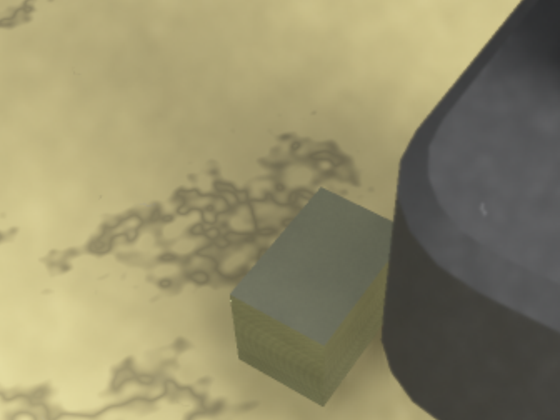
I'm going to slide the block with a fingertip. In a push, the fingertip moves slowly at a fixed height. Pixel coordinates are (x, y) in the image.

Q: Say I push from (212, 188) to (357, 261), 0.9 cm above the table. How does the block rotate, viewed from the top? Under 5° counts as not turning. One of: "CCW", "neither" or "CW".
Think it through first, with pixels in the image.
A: In the image, it goes mostly right.
The center of mass is at (322, 296). Projected to the push's height, it's at (322, 309).
The push's line passes above the center of mass.
Pushing right, above the center of mass, turns it clockwise.
Answer: CW
